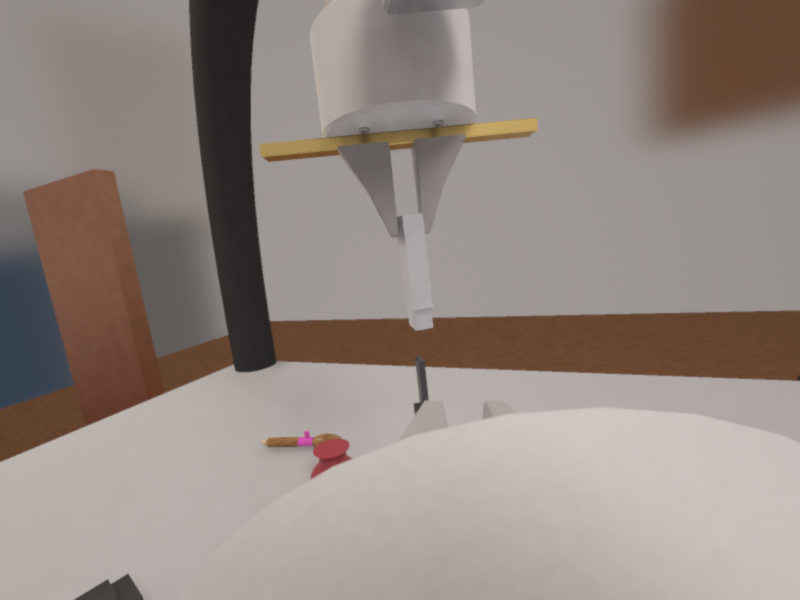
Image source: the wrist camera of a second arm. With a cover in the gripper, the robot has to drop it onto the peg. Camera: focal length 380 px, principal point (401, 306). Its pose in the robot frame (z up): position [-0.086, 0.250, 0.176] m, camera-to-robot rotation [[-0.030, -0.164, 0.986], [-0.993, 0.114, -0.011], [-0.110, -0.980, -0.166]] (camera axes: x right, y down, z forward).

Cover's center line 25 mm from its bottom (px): (415, 280)
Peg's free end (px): (419, 357)
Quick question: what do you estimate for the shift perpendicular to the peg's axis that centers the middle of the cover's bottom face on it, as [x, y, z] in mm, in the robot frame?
[-4.4, 2.8, 0.0]
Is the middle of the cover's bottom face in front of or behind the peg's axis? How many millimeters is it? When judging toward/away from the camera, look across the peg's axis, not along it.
4.5 mm behind
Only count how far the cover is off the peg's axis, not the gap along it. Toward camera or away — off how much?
4.5 mm away from the camera.
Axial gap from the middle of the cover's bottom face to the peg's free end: 15.9 mm
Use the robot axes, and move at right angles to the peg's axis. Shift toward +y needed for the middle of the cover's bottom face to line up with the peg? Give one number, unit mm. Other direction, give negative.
+2.8
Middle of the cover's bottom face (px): (421, 326)
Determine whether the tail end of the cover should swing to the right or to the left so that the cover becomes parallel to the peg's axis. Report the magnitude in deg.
0.7° right
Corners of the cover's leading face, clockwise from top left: (409, 324), (425, 321), (433, 327), (416, 331)
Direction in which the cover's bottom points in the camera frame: [0.12, 0.97, 0.22]
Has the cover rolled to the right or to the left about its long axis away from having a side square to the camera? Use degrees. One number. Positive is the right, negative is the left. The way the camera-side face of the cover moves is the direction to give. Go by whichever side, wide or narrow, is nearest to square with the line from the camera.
+14.6
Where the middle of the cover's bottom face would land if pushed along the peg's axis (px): (424, 354)
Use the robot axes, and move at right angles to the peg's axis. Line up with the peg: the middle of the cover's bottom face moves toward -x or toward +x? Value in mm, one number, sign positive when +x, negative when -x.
-4.4
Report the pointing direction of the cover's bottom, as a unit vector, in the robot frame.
[0.05, -0.02, -1.00]
